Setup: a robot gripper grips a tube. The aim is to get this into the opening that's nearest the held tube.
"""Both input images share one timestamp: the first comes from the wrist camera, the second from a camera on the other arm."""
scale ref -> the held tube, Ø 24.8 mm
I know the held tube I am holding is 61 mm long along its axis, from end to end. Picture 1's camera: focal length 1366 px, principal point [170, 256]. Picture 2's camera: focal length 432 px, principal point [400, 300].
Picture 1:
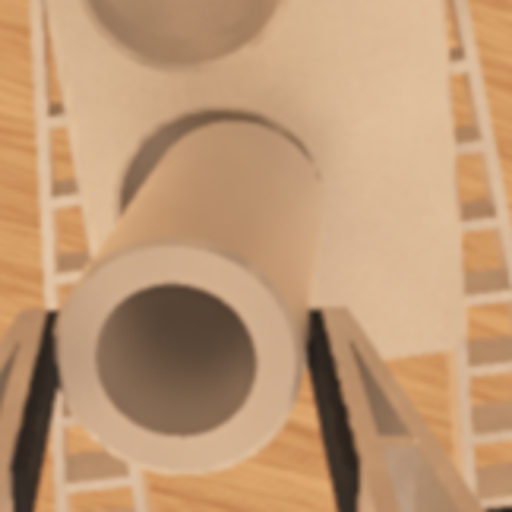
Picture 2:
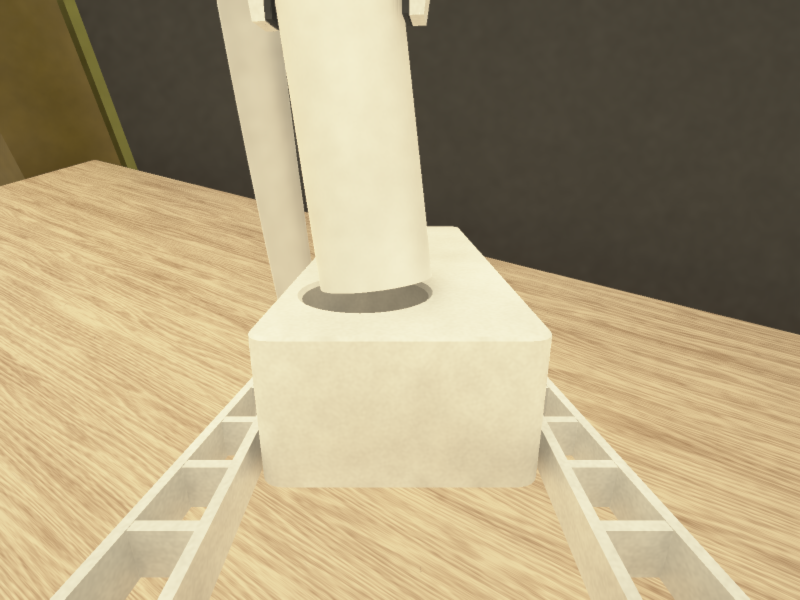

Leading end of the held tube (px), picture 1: [235, 208]
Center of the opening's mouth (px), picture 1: [218, 208]
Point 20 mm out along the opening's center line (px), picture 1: [222, 259]
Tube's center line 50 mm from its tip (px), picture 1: [190, 324]
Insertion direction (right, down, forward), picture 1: [0.01, -0.36, 0.93]
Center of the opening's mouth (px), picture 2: [365, 291]
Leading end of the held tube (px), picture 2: [376, 281]
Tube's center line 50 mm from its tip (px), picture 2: [344, 35]
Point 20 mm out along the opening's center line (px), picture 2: [363, 199]
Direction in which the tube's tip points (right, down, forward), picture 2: [0.12, 0.97, 0.20]
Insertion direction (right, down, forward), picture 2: [0.00, 0.95, 0.30]
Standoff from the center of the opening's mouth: 2.1 mm
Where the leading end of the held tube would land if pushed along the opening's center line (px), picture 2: [376, 290]
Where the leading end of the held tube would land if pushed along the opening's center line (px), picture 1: [234, 203]

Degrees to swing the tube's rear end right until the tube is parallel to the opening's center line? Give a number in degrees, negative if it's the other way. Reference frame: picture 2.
+6

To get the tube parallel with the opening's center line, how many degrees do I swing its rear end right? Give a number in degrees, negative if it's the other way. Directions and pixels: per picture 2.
+6

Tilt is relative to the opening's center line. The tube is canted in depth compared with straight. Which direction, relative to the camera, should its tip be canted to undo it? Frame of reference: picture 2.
Away from the camera

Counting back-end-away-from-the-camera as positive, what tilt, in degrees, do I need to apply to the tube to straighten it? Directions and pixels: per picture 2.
-7 degrees

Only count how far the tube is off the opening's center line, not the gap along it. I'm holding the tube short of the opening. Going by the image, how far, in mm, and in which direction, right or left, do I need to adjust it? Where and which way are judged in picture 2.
2.4 mm, left

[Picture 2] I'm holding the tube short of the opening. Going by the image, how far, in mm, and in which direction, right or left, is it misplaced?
2.4 mm, right

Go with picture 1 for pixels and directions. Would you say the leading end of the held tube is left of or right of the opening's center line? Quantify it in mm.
Right, 2.4 mm

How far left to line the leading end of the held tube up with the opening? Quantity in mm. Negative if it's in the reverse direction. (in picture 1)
+2.4

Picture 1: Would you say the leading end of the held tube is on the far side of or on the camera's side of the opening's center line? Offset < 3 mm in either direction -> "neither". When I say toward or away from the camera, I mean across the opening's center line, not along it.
neither

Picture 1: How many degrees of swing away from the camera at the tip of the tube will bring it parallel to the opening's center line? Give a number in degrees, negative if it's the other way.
-6

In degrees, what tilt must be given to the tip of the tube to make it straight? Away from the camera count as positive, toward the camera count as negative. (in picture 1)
-6°
